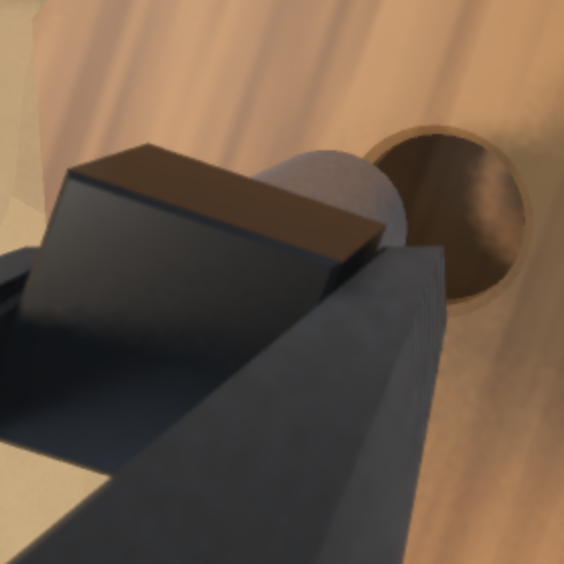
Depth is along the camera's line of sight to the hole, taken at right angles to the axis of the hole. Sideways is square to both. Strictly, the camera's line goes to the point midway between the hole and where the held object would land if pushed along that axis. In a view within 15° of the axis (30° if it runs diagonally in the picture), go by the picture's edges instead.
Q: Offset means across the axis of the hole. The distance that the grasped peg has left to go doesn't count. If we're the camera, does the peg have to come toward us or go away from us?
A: toward us

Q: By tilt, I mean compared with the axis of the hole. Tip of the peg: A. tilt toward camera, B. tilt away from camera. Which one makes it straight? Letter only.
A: A

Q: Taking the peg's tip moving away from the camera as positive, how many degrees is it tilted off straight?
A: 5°

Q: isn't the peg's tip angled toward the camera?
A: no

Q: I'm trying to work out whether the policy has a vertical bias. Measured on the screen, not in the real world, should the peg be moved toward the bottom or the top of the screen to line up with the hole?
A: Bottom

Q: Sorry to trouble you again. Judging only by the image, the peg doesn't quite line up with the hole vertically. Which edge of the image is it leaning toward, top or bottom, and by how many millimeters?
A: Top, 5.4 mm
